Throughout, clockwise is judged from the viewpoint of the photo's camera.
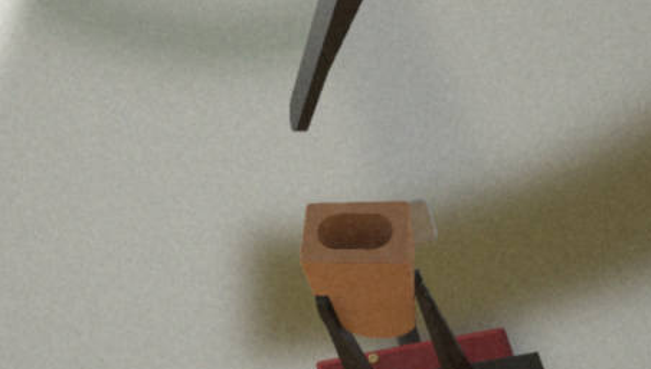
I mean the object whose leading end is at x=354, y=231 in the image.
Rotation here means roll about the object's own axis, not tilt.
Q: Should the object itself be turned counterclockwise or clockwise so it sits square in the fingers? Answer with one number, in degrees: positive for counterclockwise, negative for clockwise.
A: 12
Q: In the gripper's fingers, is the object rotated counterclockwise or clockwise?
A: Clockwise
